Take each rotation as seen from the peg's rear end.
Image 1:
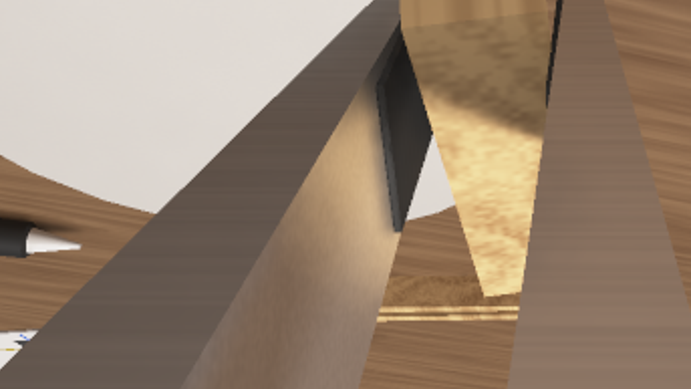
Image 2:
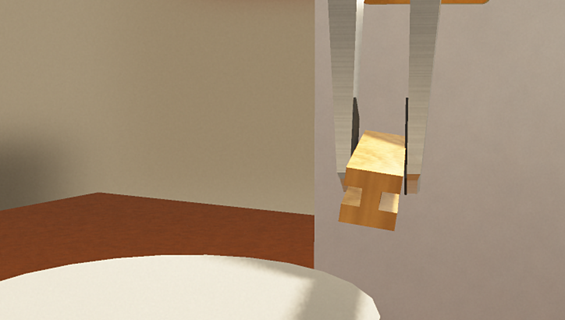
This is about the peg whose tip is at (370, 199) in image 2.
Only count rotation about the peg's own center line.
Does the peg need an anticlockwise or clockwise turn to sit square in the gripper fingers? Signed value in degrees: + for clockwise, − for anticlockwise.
8

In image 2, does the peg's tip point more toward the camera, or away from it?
Toward
